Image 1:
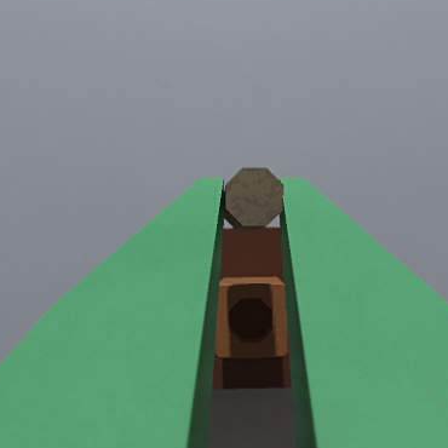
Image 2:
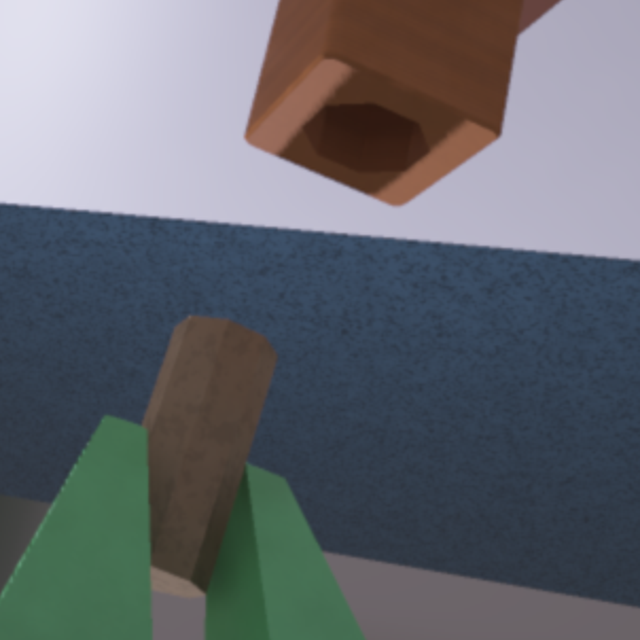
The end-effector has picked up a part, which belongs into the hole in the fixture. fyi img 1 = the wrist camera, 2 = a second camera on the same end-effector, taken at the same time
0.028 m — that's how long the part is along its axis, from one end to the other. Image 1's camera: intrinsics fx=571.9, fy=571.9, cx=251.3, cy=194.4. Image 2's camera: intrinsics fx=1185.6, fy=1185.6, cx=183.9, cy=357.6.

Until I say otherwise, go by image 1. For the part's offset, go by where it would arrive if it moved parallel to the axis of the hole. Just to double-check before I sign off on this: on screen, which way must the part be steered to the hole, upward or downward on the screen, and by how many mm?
Downward, 28.1 mm
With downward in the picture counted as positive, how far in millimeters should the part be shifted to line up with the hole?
+28.1 mm
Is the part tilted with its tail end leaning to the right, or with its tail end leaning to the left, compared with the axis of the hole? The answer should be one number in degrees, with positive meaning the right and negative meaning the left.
4
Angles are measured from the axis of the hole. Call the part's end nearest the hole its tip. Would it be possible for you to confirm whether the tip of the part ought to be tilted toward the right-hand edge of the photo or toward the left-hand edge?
It ought to be tilted toward the right-hand edge.
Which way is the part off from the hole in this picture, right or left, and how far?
Left, 1.0 mm
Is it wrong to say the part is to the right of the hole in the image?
Yes
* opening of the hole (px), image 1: (250, 320)
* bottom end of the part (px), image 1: (246, 207)
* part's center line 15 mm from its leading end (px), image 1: (250, 202)
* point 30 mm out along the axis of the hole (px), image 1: (250, 338)
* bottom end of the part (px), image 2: (226, 341)
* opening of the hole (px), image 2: (365, 139)
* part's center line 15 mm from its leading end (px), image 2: (187, 463)
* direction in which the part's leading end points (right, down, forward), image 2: [0.30, -0.88, 0.37]
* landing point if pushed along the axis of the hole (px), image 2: (250, 242)
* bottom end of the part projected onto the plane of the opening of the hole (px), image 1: (246, 211)
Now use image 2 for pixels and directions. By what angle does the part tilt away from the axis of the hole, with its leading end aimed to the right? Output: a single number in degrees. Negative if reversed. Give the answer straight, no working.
4
